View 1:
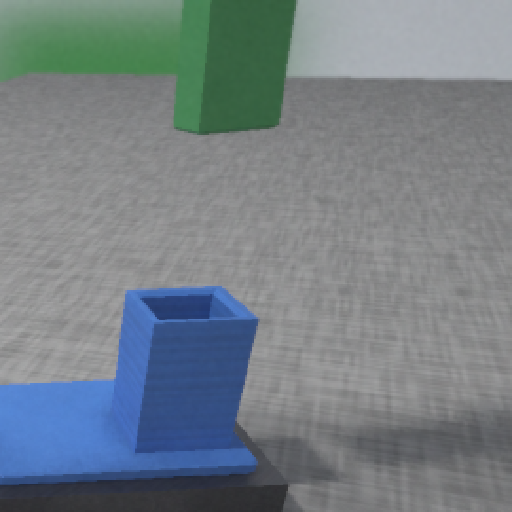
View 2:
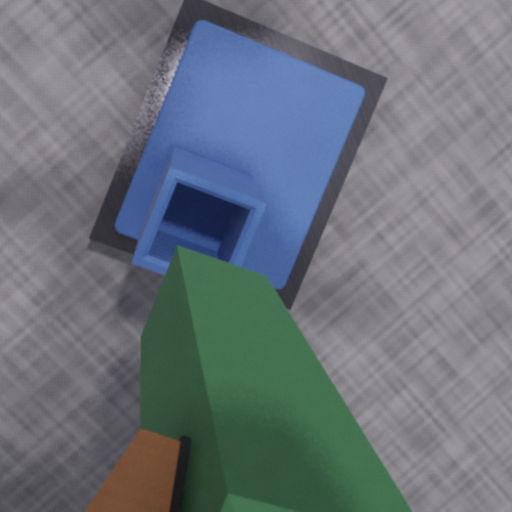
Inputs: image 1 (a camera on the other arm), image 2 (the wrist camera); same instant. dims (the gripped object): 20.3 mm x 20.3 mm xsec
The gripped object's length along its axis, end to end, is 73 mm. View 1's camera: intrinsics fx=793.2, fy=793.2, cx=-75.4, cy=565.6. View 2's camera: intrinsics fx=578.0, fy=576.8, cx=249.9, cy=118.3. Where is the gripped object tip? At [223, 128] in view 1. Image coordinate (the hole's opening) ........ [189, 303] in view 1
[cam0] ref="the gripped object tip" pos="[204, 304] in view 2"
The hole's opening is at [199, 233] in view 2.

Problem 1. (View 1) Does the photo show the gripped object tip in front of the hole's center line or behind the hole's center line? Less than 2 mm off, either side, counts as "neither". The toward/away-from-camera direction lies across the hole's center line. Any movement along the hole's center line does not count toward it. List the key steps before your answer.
View 1: tip at [223, 128], hole at [189, 303]
View 2: tip at [204, 304], hole at [199, 233]
Let g be the gap along the axis, d the offset away from view 1's camera, and s the offset to the right in view 1
s ≈ 1.0 mm
In view 1 it looks 43.6 mm out along the axis: 0.95 g + 0.3 d = 43.6
In view 2 it looks 0.2 mm across the axis (right is positive): 0.7 d - 0.72 s = 0.2
Solving: g = 45.5 mm, d = 1.3 mm
Final answer: neither
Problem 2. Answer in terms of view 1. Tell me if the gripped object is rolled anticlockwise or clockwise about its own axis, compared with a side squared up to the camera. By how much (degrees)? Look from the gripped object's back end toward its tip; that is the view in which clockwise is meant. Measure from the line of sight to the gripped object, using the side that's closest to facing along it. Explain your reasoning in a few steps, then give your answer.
Across its tip, its midline runs from [188, 132] to [259, 125]
Square to the camera, that would run from [186, 131] to [262, 126]
So it's rolled about 21° anticlockwise
Final answer: anticlockwise, 21°
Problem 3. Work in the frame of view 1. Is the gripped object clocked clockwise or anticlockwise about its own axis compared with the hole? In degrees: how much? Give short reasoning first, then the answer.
Across its tip, its midline runs from [188, 132] to [259, 125]
Matched to the hole, that would run from [188, 132] to [259, 125]
So it's rolled about 0°
Final answer: 0°
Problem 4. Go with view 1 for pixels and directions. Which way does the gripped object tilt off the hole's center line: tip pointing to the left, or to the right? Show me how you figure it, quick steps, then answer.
Tip at [223, 128]
20 mm back along its center line: [233, 37]
If it were straight, that would be at [239, 37]
The difference has a component of 6.2 px to the left
At about 4.26 px/mm, that's 6.2 / 4.26 = 1.5 mm
Its back end leans asin(1.5 / 20) = 4° that way, so its tip points to the right
Final answer: right
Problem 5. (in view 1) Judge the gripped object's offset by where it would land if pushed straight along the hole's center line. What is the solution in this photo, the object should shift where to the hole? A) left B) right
A
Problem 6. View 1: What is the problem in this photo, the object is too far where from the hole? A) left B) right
B
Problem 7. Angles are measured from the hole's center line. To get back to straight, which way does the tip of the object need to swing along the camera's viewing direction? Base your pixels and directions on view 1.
Away from the camera
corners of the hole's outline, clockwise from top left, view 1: [140, 293], [214, 290], [242, 315], [162, 318]
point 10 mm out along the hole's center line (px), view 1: [195, 268]
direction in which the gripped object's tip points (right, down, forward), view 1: [0.08, 0.84, 0.54]
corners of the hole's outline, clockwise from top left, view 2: [177, 183], [251, 210], [221, 282], [147, 256]
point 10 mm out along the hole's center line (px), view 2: [200, 244]
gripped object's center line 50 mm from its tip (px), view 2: [246, 459]
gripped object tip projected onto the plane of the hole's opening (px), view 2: [200, 239]
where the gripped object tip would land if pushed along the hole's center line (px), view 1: [193, 302]
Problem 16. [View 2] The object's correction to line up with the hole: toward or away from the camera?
Toward
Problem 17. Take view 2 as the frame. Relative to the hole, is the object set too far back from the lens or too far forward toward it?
Too far back from the lens, 1.6 mm.
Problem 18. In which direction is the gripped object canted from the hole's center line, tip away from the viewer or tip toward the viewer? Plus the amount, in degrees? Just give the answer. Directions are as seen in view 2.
away, 1°
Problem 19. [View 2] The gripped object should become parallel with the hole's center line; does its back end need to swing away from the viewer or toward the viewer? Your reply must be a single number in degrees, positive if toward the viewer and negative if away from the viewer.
-1
